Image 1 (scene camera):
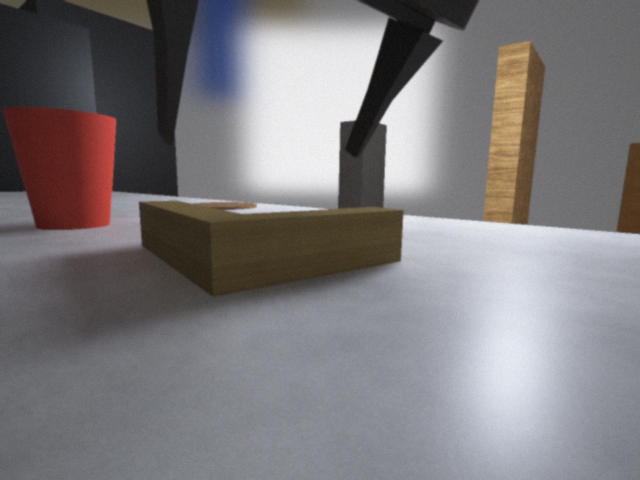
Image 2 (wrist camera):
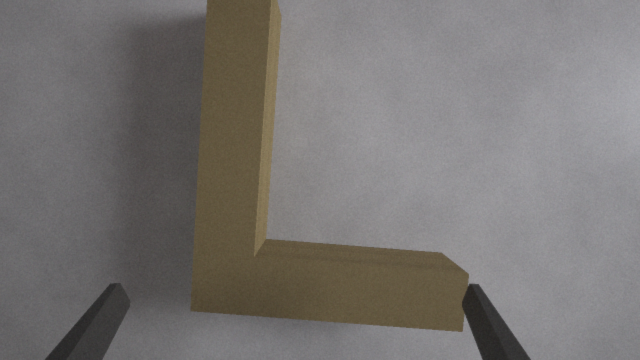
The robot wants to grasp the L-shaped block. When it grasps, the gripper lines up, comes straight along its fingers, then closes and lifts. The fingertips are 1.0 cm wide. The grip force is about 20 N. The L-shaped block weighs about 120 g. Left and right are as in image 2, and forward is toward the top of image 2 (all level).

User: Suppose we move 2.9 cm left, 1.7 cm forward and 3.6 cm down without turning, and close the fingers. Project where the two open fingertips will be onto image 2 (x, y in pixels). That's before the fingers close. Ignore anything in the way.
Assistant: (104, 212) and (352, 212)

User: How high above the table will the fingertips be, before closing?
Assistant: 2.2 cm

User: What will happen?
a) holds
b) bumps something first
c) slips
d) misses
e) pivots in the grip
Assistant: a

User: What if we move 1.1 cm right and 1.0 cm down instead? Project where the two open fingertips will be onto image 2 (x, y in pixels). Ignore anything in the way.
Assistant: (177, 279) and (483, 279)

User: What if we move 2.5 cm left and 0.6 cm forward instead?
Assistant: (38, 271) and (379, 272)

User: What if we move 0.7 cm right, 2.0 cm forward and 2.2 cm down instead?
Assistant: (179, 211) and (457, 212)

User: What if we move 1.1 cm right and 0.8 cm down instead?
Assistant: (177, 281) and (488, 281)

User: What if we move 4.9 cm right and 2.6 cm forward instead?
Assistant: (293, 202) and (639, 203)

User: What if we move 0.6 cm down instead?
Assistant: (136, 284) and (457, 285)

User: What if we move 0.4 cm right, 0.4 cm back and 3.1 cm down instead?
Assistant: (185, 270) and (439, 270)
